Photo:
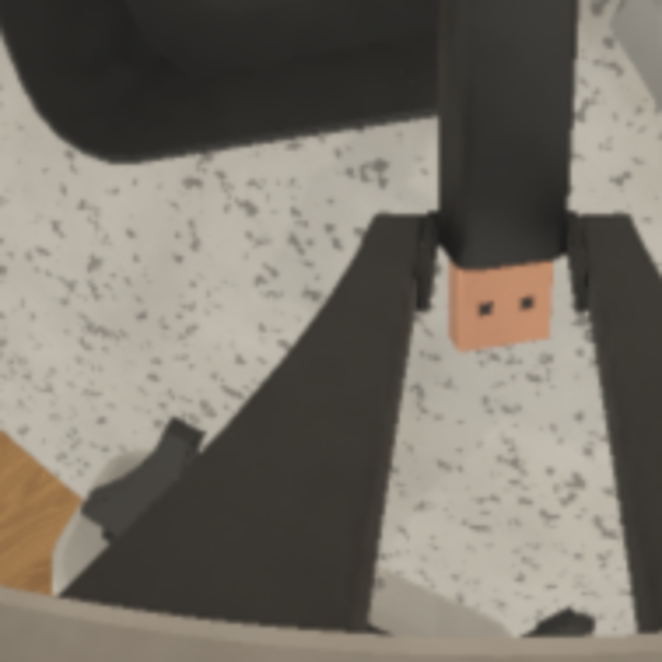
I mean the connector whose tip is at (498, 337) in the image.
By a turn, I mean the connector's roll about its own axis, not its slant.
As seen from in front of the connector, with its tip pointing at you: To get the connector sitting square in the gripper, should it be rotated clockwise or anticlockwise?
Anticlockwise
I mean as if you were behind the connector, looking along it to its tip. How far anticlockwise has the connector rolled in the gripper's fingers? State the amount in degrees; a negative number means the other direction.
19
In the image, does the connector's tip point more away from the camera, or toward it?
Away
